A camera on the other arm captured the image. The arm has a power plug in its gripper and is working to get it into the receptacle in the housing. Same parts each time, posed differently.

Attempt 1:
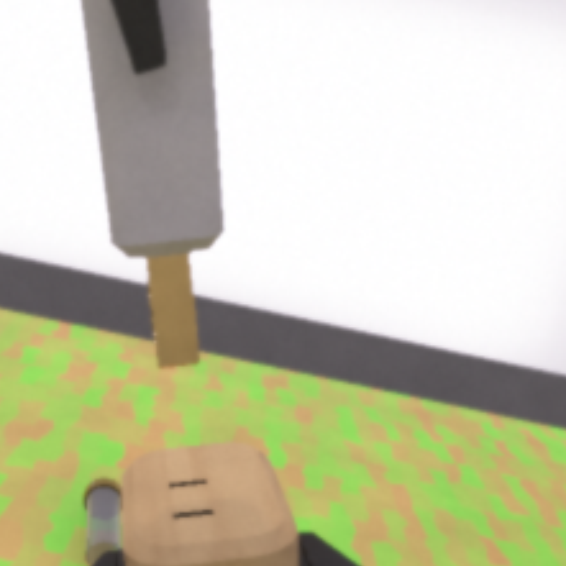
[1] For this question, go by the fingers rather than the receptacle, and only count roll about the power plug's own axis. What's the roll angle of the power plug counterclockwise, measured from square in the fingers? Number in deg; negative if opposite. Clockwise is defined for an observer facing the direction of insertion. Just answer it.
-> 0

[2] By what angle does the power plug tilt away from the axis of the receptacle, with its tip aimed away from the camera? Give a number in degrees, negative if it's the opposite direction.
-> 0

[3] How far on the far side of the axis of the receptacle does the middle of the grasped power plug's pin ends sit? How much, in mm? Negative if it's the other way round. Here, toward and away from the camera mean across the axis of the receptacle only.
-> 0

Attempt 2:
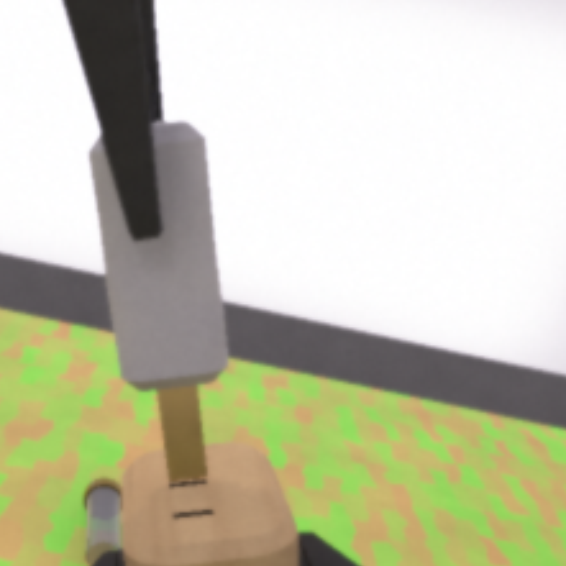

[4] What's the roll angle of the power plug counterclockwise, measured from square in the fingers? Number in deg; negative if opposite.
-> 3

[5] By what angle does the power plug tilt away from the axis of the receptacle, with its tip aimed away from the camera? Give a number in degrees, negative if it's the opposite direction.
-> -2

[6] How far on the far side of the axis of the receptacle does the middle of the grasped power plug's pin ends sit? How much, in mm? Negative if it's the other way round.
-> 0

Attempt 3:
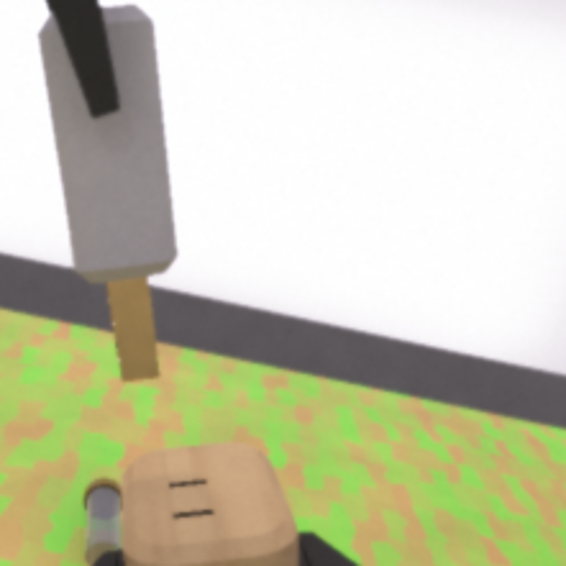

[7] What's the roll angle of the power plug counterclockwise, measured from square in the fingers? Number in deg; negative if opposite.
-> 0

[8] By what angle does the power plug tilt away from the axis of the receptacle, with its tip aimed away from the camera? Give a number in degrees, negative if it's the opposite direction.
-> -1

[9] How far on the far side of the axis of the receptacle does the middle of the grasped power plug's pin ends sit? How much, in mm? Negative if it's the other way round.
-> 10

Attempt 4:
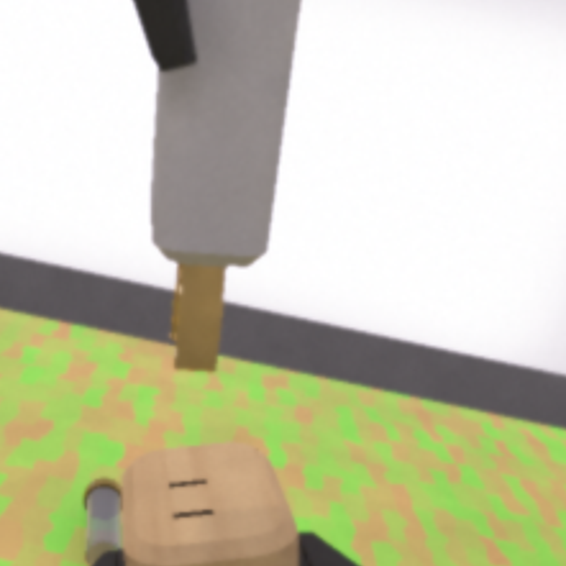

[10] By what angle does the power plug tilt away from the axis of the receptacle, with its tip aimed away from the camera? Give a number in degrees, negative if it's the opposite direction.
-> 5

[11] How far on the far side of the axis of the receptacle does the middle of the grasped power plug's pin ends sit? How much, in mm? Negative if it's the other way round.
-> -2
